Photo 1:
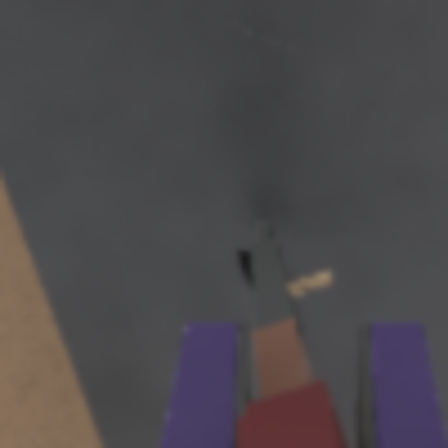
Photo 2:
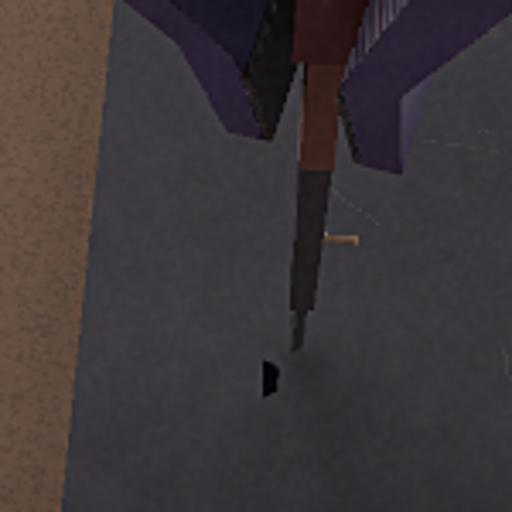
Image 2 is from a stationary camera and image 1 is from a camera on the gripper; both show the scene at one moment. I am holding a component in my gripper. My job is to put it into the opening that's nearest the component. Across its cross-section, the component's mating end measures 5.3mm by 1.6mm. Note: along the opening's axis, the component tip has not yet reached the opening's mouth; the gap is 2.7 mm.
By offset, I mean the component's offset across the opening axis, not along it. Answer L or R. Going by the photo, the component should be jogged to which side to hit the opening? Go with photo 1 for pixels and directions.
L
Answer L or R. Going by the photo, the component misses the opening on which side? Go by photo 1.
R
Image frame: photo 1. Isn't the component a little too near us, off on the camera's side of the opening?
Yes
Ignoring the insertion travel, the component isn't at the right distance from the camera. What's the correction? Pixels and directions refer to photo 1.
Move it farther from the camera.
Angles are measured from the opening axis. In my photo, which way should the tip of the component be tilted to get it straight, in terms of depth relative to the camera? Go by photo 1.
Toward the camera
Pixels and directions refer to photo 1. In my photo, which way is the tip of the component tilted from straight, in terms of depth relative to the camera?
Away from the camera
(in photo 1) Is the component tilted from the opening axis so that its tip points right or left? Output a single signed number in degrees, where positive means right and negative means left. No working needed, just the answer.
-4
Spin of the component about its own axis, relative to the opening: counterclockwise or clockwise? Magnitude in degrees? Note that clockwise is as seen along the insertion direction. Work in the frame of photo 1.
2 degrees counterclockwise
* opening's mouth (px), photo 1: [250, 269]
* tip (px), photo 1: [265, 235]
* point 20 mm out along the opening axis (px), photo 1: [246, 334]
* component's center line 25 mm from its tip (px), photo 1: [276, 303]
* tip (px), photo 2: [297, 337]
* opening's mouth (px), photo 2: [270, 378]
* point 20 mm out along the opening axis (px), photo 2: [264, 296]
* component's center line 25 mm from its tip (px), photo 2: [308, 225]
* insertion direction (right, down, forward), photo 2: [-0.01, 0.62, 0.79]
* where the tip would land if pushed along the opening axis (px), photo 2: [298, 348]
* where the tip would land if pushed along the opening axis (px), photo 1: [266, 228]
